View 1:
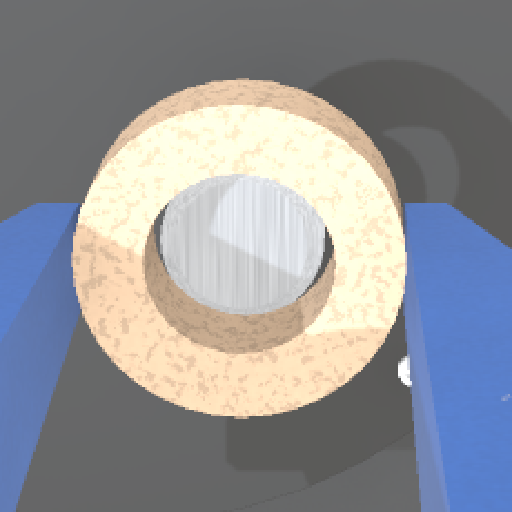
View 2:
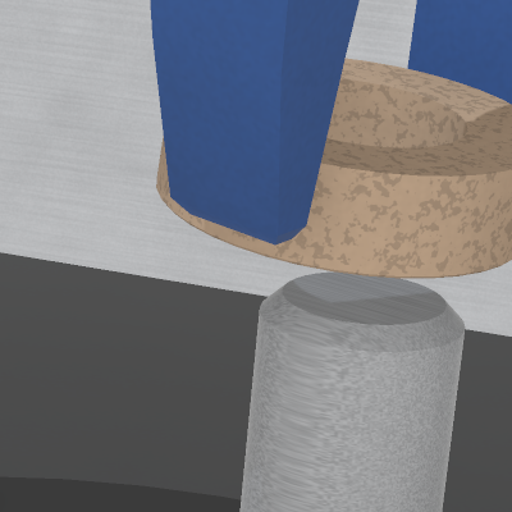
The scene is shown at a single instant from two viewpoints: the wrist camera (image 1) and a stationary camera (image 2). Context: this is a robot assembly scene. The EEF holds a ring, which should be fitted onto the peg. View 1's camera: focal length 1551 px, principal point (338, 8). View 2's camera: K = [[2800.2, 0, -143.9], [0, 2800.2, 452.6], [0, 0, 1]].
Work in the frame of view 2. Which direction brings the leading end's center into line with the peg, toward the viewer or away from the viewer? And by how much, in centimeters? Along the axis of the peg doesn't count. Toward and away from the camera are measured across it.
0.29 cm toward
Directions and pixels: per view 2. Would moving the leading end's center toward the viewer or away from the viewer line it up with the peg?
toward
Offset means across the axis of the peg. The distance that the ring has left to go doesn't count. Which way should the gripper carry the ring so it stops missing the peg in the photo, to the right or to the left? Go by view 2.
It should carry it to the right.
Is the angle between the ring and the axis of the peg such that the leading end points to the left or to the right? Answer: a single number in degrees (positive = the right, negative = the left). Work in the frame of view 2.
-4
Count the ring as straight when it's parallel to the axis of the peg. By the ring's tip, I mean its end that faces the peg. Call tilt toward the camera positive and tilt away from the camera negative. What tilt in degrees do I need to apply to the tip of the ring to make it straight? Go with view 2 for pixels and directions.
+2°
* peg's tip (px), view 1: (241, 245)
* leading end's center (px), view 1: (244, 230)
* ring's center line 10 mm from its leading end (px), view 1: (239, 264)
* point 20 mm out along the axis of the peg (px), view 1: (228, 302)
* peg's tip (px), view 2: (364, 297)
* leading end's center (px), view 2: (340, 210)
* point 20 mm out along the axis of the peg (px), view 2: (386, 97)
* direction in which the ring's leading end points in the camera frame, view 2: [-0.10, 0.90, 0.42]
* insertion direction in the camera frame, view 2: [-0.04, 0.93, 0.38]
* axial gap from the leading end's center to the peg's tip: 0.77 cm
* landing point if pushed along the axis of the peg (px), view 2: (332, 285)
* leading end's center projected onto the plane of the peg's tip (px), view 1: (249, 211)
